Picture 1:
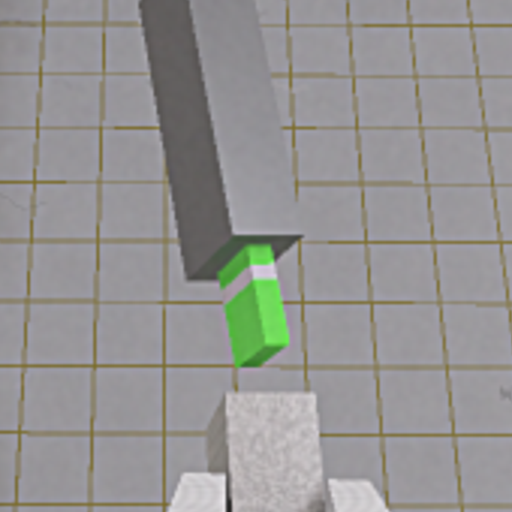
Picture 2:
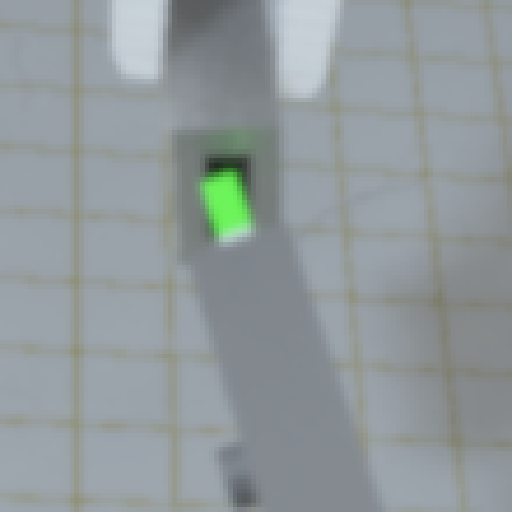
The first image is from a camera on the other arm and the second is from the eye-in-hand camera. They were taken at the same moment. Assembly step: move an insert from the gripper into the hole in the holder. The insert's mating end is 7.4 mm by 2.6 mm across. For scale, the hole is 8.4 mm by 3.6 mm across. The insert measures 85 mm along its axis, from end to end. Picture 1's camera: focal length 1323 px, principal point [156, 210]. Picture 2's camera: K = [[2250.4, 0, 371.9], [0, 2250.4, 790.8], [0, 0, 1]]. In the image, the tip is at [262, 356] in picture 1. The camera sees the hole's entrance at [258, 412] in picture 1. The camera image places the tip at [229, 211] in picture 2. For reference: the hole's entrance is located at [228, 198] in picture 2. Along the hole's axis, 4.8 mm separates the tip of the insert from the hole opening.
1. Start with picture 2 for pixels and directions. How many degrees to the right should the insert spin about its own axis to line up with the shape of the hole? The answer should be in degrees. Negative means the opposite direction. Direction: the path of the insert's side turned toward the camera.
+14.6
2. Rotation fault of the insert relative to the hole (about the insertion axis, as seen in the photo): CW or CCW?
CCW
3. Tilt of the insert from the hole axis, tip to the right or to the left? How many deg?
Left, 7.0 degrees
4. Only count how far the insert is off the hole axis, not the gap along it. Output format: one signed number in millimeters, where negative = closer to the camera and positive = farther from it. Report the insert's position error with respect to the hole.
-2.7
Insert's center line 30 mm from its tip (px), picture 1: [211, 89]
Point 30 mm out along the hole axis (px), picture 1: [240, 140]
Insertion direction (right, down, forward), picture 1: [0.03, 0.91, -0.41]
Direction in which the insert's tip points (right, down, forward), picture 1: [0.15, 0.91, -0.38]
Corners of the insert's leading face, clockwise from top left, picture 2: [201, 181], [233, 170], [257, 241], [226, 251]
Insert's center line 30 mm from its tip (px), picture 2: [315, 483]
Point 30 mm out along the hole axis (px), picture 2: [261, 468]
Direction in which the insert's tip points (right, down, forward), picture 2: [-0.24, -0.78, 0.57]
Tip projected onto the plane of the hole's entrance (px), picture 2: [224, 171]
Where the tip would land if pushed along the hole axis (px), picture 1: [265, 404]
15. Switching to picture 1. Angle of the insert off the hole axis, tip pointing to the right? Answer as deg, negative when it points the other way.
+6.7
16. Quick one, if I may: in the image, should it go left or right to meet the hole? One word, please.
left
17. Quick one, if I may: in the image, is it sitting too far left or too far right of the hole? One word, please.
right
